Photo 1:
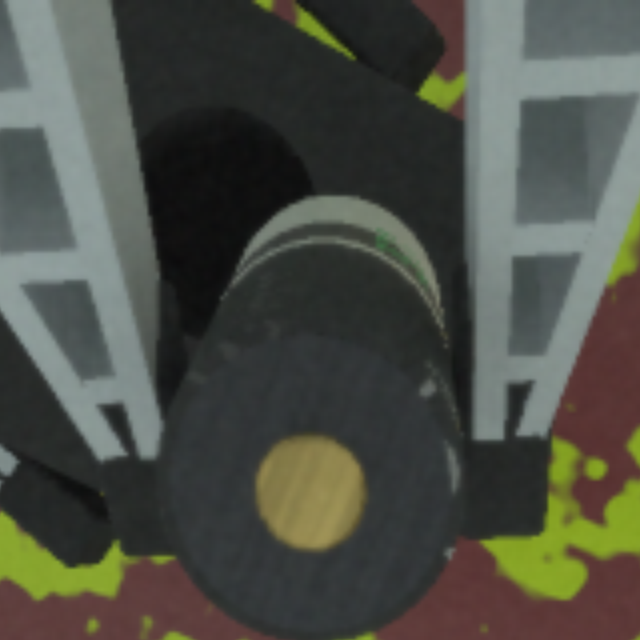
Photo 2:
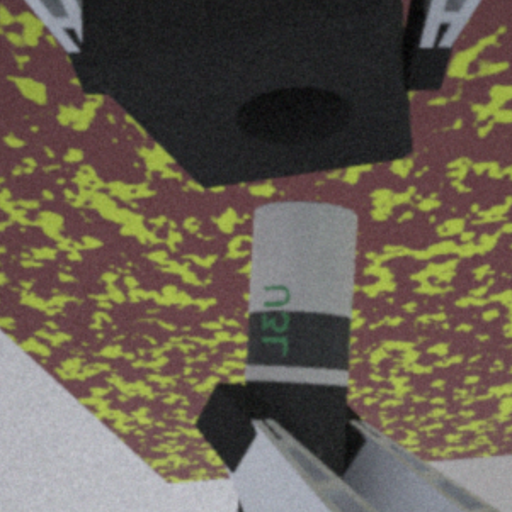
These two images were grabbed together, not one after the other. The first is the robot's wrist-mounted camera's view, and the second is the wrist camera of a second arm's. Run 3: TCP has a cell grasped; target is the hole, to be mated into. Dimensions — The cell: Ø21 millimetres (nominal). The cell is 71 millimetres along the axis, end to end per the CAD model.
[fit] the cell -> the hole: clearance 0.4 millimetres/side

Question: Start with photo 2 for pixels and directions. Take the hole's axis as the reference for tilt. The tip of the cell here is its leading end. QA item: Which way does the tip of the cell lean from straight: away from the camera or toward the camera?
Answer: The tip leans 5° toward the camera.

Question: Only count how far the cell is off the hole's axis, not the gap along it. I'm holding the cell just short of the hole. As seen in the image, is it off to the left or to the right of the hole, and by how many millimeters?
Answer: To the right, 1.3 mm

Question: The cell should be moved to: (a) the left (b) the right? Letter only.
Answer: a

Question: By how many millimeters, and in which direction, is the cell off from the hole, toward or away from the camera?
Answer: 15.2 mm away from the camera

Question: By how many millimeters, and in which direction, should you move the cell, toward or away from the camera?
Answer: 15.2 mm toward the camera

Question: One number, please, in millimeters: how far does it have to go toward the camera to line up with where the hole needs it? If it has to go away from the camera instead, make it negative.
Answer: +15.2 mm

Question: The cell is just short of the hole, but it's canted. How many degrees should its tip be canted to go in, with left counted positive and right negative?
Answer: +6°
